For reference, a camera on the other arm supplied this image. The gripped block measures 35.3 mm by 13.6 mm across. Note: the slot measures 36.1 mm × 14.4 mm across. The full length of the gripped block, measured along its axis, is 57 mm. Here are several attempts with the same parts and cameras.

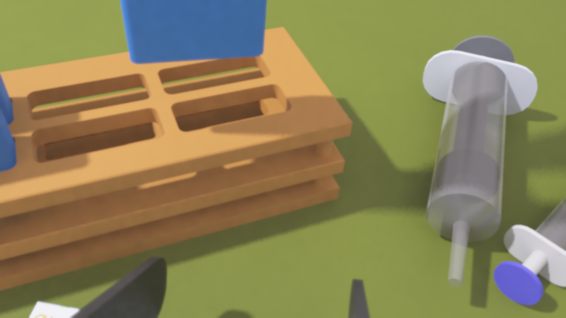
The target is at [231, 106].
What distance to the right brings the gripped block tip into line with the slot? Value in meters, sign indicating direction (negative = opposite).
0.0095
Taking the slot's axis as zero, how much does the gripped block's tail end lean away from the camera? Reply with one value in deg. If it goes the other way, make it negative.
-4
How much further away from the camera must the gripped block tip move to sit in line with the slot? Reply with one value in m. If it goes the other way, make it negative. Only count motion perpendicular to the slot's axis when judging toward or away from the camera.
0.0035

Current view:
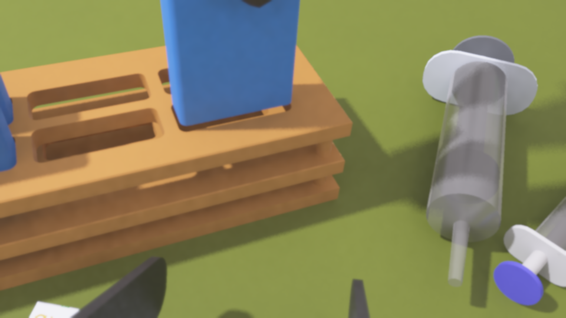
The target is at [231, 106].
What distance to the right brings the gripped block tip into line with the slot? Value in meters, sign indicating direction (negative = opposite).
-0.0002
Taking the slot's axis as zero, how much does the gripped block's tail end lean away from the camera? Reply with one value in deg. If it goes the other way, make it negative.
0
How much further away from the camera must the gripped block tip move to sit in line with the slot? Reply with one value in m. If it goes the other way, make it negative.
-0.0001

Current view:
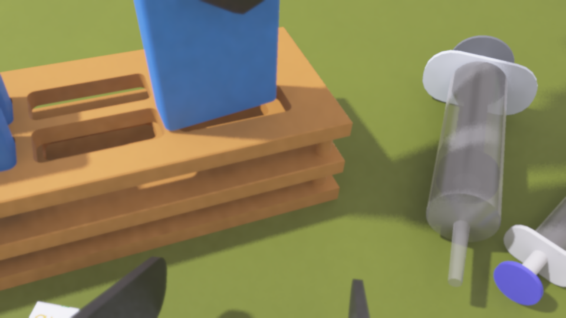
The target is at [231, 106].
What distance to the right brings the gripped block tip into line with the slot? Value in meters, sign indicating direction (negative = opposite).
0.0046
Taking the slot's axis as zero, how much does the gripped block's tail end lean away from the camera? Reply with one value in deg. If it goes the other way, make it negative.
-6
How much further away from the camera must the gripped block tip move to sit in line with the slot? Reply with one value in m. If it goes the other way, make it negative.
0.0003

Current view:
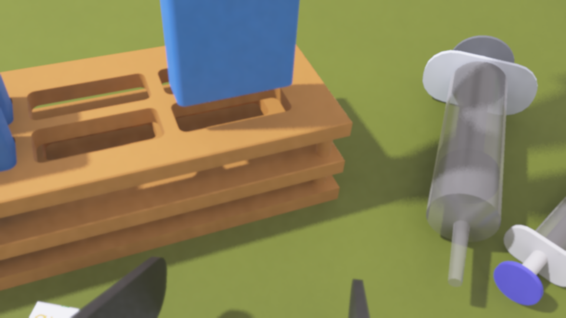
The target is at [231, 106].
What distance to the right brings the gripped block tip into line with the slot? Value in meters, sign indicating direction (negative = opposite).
0.0000
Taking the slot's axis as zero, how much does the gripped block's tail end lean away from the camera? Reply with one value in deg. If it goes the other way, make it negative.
0
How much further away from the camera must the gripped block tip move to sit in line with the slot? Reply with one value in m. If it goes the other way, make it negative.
0.0000

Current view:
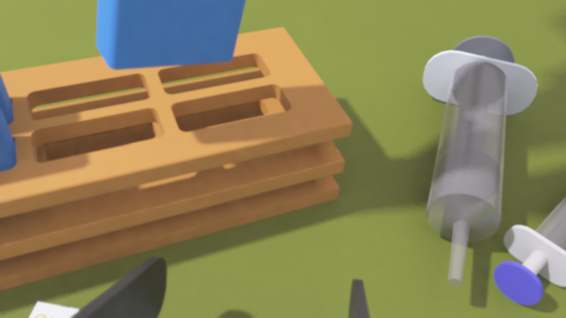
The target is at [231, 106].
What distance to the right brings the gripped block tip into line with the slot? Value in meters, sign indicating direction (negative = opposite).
0.0177
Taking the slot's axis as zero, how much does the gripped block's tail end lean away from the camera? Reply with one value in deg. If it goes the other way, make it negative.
4
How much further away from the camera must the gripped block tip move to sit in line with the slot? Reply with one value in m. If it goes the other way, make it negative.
0.0033

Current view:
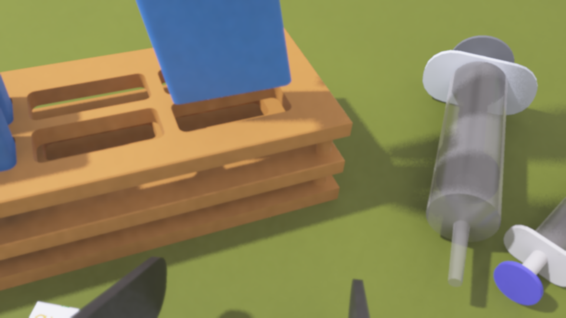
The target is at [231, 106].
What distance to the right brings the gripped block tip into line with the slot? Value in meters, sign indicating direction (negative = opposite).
0.0000
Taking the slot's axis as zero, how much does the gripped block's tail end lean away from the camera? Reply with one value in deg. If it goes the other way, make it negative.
-1
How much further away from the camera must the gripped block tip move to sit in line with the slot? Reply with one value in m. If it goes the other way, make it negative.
-0.0001

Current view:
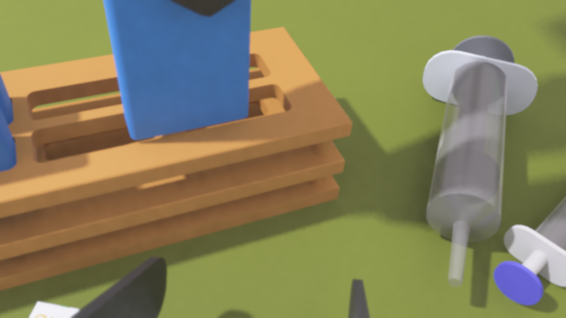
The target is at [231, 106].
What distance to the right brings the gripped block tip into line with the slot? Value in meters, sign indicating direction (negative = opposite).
0.0137
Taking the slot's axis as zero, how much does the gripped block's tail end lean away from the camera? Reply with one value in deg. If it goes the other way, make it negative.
0
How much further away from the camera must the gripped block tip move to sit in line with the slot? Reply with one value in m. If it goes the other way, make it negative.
0.0045

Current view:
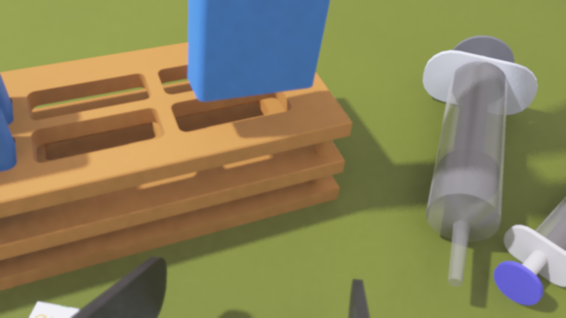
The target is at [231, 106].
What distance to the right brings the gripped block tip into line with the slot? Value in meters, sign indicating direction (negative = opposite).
-0.0058
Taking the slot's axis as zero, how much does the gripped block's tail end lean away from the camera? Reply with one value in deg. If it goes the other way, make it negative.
2
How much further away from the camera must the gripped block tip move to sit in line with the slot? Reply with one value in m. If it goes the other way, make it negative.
0.0034
